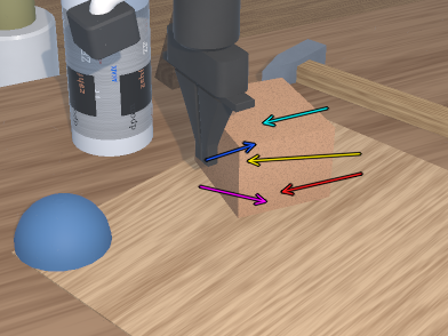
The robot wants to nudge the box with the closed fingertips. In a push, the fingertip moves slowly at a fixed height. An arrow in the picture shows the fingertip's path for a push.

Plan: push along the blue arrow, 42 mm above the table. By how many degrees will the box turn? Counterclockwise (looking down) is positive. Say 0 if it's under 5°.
14
